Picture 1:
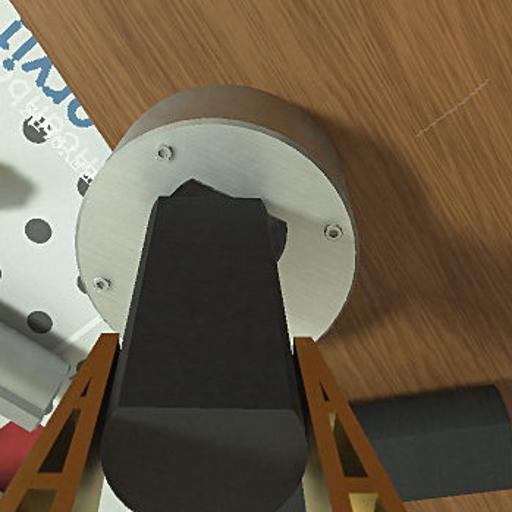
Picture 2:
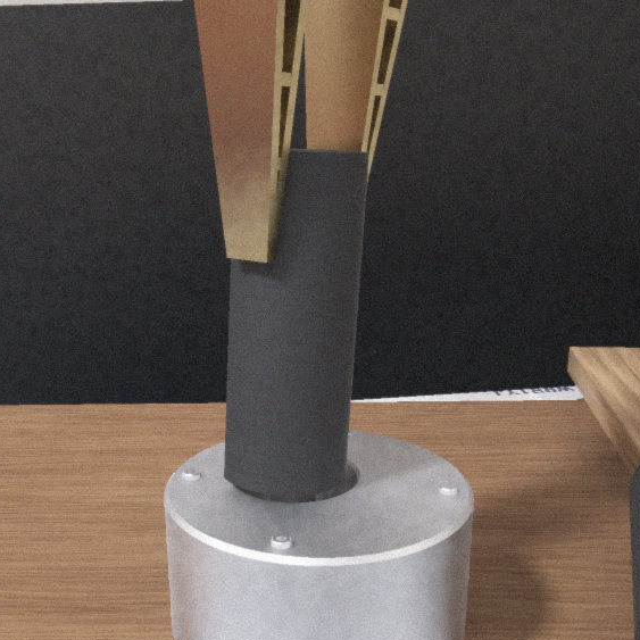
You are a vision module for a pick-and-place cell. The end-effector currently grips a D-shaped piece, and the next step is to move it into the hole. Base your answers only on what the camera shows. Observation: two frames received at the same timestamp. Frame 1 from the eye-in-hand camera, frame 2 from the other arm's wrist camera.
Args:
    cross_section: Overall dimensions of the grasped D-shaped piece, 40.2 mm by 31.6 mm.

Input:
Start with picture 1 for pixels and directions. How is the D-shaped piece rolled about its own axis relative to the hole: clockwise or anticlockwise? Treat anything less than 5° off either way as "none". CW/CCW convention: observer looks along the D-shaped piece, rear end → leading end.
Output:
Anticlockwise
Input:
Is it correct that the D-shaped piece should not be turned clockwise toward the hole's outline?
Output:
No
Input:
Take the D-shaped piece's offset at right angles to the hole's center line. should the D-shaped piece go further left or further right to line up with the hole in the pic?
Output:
further right
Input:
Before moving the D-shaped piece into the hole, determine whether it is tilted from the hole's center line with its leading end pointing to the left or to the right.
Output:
Left
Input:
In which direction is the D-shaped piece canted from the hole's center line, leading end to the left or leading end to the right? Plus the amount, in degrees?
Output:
5.1° left
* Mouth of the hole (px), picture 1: [223, 231]
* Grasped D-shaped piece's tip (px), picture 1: [209, 228]
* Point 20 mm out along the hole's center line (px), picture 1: [218, 259]
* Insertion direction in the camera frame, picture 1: [0.08, -0.33, 0.94]
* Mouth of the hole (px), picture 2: [294, 473]
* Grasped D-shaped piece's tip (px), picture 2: [282, 471]
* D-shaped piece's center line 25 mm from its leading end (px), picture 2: [286, 397]
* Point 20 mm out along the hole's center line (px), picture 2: [294, 416]
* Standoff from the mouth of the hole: 2 mm
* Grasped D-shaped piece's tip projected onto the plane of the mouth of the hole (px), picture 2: [282, 477]
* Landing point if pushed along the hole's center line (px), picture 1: [209, 226]
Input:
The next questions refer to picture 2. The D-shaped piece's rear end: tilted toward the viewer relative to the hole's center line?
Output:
No
